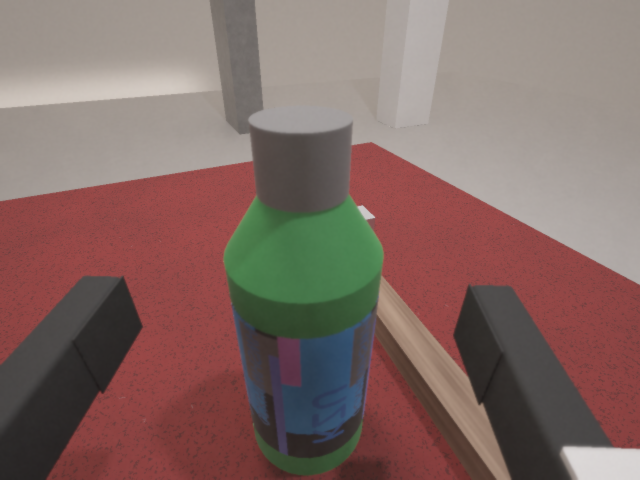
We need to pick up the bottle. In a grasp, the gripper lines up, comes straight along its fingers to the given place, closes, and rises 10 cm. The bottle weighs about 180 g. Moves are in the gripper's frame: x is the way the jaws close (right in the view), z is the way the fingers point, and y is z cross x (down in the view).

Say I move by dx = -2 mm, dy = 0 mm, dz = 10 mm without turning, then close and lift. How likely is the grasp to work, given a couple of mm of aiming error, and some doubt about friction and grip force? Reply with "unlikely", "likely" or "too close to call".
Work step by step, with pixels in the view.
Open fingertips: (141, 282) and (446, 289)
Their height above the table: 88 mm
Way in: clear.
The fingers overlap it by 21 mm from their tips.
Width at the pads: 51 mm
Once gripped, the pads press on it about 10° from head-on.
Weight: about 180 g
Center of mass: (306, 330)
The pads can hold that.
Answer: likely

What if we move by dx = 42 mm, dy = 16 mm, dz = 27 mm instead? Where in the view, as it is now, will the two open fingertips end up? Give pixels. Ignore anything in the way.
(278, 287) and (537, 293)

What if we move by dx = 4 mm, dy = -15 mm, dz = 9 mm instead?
(145, 250) and (474, 257)

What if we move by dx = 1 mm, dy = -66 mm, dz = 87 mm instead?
(188, 45) and (435, 47)
